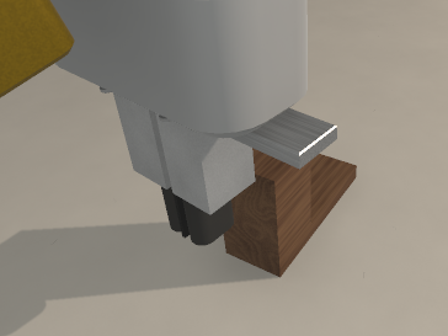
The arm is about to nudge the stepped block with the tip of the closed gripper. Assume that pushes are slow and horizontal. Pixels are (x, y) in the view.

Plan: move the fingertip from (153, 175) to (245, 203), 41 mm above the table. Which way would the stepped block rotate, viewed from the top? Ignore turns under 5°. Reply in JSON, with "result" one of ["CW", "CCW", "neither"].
{"result": "CCW"}
